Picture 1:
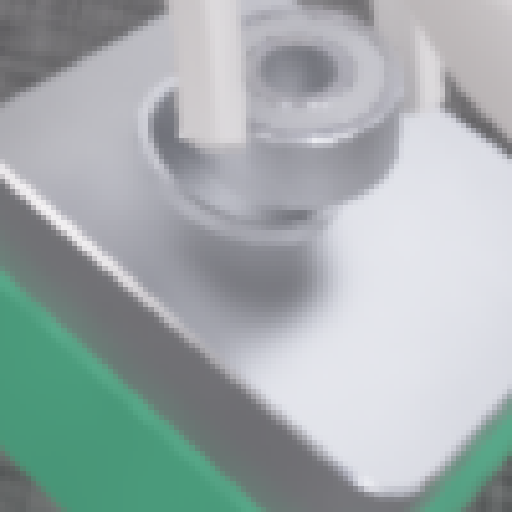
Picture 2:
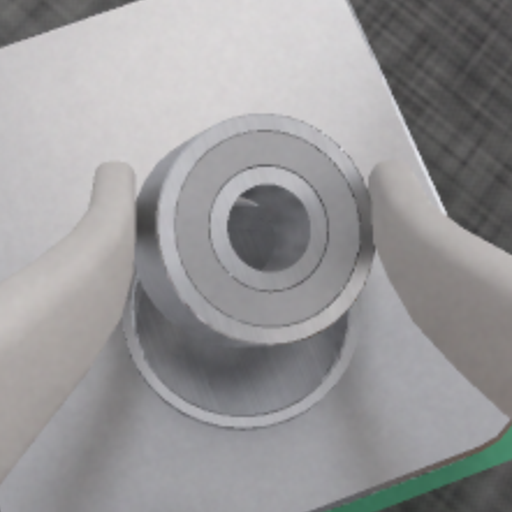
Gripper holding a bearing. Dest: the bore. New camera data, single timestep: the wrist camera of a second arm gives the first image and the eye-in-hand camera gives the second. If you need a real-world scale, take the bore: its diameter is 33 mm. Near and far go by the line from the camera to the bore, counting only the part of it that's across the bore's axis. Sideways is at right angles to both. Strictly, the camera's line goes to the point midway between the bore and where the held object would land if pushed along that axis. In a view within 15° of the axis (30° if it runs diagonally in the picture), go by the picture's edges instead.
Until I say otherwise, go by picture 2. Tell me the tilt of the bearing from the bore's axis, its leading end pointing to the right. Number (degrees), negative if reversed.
-16
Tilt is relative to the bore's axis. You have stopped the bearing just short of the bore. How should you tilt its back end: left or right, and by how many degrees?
Left, 16°
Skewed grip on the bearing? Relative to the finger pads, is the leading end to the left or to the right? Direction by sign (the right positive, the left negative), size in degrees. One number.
-16
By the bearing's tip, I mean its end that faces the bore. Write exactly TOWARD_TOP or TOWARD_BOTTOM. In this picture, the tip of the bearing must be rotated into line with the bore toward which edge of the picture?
TOWARD_BOTTOM
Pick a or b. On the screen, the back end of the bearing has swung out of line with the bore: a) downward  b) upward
a
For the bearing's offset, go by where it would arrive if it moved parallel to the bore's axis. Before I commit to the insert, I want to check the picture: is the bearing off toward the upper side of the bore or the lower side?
It's off toward the upper side in the picture.
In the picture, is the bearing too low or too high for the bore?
It's too high in the picture.
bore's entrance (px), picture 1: (246, 146)
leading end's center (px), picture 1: (297, 137)
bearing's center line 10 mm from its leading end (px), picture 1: (298, 90)
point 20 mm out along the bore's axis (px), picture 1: (285, 58)
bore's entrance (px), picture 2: (240, 306)
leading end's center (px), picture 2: (235, 237)
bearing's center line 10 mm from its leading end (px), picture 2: (259, 231)
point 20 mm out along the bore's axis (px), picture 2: (248, 276)
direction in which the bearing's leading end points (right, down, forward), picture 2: [-0.26, 0.12, 0.96]
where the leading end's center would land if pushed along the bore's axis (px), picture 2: (232, 254)
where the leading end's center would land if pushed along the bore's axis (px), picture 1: (277, 180)
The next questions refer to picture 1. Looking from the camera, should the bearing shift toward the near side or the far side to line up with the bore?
Far side
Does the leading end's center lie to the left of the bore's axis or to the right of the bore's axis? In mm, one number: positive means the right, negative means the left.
7.0
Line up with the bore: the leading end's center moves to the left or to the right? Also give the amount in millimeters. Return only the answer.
7.0 mm left
